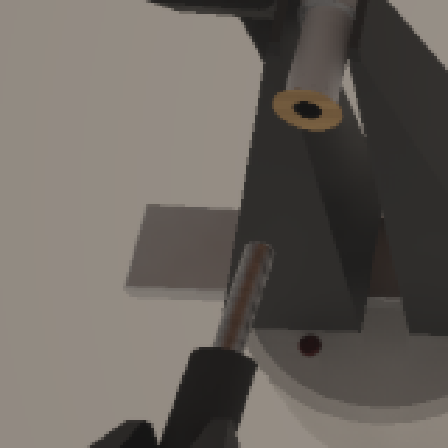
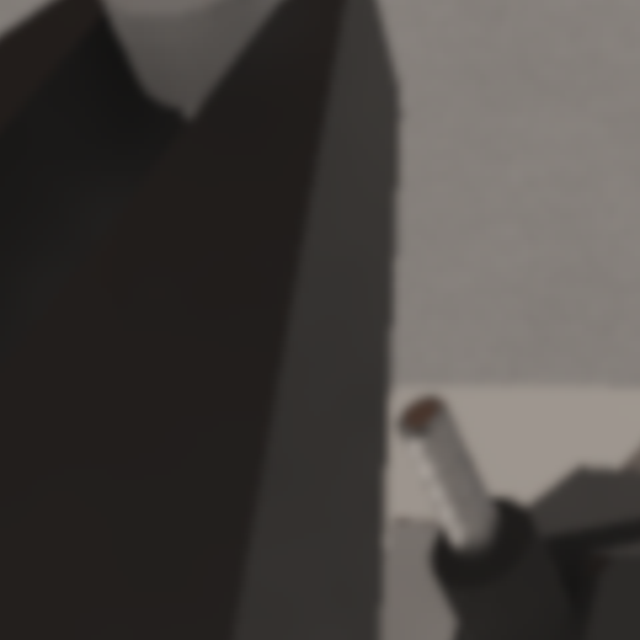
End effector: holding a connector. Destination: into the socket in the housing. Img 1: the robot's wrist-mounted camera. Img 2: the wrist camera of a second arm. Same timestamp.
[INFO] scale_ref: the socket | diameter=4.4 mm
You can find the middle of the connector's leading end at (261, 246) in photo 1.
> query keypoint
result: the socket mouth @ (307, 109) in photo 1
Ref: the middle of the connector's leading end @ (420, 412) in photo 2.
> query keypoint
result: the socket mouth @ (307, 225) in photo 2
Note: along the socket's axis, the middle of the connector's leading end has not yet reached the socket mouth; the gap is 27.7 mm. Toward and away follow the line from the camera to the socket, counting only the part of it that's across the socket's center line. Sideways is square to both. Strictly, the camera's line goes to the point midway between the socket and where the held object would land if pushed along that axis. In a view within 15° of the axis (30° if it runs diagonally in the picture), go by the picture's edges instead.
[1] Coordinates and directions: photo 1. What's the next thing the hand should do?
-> Swing the connector's rear end 3 deg to the right and 2 deg nearer to the camera, pivoting on its tip. Move the connector 1.4 mm to the right and 2.9 mm further from the camera. Then guide it straight in.
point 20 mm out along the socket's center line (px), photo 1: (280, 214)
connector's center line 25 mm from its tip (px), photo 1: (208, 409)
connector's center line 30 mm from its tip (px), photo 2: (518, 620)
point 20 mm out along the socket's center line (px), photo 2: (376, 391)
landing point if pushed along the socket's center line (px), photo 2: (329, 188)
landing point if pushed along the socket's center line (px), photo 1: (301, 96)
